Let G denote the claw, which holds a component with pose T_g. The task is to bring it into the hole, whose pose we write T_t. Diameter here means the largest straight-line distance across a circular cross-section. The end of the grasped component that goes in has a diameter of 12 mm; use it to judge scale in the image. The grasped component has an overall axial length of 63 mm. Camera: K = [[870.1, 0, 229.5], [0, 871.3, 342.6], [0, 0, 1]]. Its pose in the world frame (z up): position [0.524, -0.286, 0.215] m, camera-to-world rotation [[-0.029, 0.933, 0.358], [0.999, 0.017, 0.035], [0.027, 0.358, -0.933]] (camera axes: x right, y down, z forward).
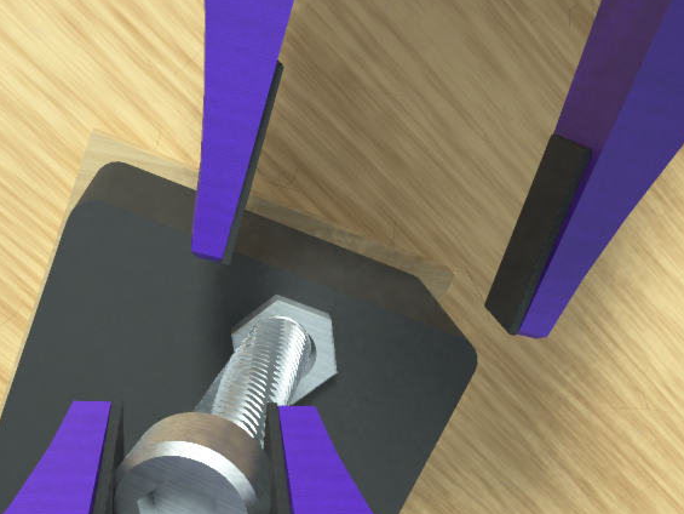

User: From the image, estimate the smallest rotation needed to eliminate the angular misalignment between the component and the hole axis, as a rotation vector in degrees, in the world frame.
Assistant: [-15, 2, 0]
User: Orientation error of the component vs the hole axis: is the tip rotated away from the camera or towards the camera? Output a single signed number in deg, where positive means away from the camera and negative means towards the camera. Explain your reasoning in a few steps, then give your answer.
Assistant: Tip at (279, 345)
50 mm back along its center line: (208, 470)
If it were straight, that would be at (311, 489)
The difference has a component of 32.9 px towards the camera
At about 6.96 px/mm, that's 32.9 / 6.96 = 4.7 mm
Its back end leans asin(4.7 / 50) = 5° that way, so its tip points away from the camera
Answer: +5
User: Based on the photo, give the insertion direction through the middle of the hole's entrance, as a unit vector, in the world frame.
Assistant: [0.00, 0.00, -1.00]
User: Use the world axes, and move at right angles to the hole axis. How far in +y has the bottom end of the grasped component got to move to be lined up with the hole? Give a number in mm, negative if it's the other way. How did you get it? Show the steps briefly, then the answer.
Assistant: Move right ≈ 0.6 mm, along [-0.25, 0.97, 0.00]
Move away from the camera ≈ 8.0 mm, along [0.97, 0.25, 0.00]
y: 0.6 × 0.97 + 8.0 × 0.25 = 2.6 mm
Answer: +2.6
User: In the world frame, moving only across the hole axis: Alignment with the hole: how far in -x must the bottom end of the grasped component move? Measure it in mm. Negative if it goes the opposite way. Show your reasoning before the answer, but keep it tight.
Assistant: Move right ≈ 0.6 mm, along [-0.25, 0.97, 0.00]
Move away from the camera ≈ 8.0 mm, along [0.97, 0.25, 0.00]
x: 0.6 × -0.25 + 8.0 × 0.97 = 7.6 mm
Answer: -7.6
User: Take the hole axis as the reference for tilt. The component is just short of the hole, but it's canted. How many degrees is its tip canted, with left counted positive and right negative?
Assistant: -14°
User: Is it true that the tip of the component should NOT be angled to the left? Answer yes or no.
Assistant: no
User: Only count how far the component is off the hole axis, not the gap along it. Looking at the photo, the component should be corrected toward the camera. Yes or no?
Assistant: No
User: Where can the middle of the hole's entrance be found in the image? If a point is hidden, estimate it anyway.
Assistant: (285, 354)
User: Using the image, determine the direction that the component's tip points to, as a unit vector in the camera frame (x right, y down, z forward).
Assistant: [0.23, -0.31, 0.92]
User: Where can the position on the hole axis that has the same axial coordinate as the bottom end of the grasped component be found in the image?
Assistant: (291, 384)
